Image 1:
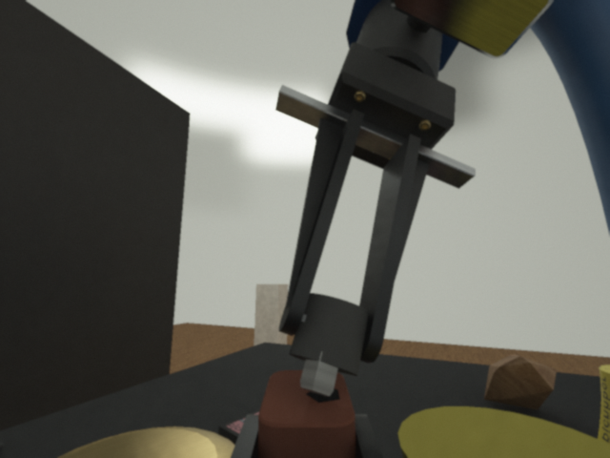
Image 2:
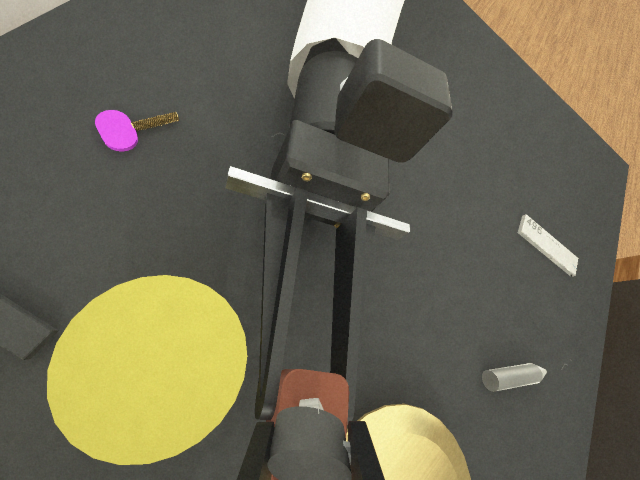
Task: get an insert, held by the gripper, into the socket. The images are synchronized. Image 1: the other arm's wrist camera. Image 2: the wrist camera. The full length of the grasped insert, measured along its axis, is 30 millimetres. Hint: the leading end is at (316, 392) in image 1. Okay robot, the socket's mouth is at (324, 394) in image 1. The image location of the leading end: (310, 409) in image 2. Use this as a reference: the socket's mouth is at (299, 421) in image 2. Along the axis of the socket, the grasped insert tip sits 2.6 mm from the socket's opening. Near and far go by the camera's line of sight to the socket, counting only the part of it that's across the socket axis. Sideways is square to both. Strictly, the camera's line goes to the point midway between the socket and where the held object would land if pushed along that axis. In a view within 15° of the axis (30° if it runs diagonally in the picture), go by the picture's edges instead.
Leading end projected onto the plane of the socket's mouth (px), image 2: (308, 408)

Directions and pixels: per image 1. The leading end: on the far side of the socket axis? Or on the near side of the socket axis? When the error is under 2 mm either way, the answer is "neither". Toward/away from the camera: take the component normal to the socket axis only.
Near side
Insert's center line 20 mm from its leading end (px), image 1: (331, 330)
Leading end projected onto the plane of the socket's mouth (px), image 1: (316, 400)

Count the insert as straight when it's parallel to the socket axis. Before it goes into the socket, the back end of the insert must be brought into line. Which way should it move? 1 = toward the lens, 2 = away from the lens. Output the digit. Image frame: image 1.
1

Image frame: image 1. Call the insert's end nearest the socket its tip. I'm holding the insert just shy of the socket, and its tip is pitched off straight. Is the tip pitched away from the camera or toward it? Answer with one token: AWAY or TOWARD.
TOWARD
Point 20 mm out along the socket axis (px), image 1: (323, 332)

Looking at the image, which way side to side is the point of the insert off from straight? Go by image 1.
Left

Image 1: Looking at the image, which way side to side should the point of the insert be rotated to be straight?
Right
